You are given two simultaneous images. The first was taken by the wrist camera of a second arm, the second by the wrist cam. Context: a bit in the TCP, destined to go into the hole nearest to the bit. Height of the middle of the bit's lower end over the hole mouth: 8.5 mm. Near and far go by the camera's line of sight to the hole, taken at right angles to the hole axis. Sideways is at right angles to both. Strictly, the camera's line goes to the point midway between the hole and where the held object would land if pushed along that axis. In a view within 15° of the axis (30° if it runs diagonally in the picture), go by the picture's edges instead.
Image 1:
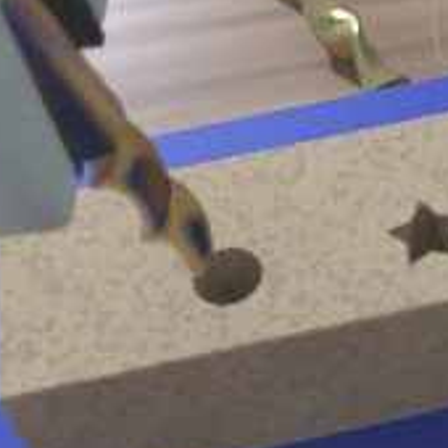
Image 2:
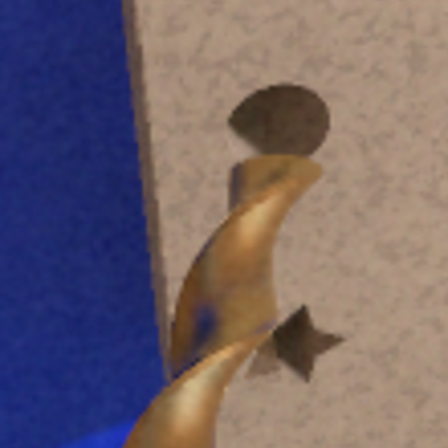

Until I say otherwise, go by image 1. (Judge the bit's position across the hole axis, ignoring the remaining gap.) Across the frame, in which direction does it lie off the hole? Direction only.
left
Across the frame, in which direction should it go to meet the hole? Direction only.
right
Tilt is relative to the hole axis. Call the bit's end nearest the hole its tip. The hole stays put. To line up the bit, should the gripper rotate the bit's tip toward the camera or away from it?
Rotate the tip 19.3° toward the camera.
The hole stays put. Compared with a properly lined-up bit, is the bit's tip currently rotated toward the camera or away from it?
The tip is rotated 19.3° away from the camera.
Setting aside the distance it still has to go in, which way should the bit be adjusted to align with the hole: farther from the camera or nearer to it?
Farther
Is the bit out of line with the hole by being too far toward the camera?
Yes
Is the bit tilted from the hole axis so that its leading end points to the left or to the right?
right
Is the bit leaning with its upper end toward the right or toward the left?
Its upper end is leaning toward the left.
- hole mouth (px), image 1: (227, 276)
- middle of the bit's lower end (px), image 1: (192, 247)
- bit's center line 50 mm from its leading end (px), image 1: (59, 94)
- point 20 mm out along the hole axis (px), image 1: (190, 172)
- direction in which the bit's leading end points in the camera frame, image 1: [0.02, 0.30, 0.95]
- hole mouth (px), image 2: (278, 127)
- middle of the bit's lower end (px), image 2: (276, 172)
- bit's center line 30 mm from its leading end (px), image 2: (185, 432)
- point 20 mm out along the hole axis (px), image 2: (317, 291)
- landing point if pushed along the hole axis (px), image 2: (260, 105)
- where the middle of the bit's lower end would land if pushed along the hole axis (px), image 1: (208, 289)
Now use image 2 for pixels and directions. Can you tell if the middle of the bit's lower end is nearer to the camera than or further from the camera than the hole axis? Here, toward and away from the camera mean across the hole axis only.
nearer
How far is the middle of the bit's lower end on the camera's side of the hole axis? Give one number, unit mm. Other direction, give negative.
2.6
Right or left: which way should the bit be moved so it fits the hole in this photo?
right
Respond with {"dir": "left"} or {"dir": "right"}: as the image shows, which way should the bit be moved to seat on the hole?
{"dir": "right"}
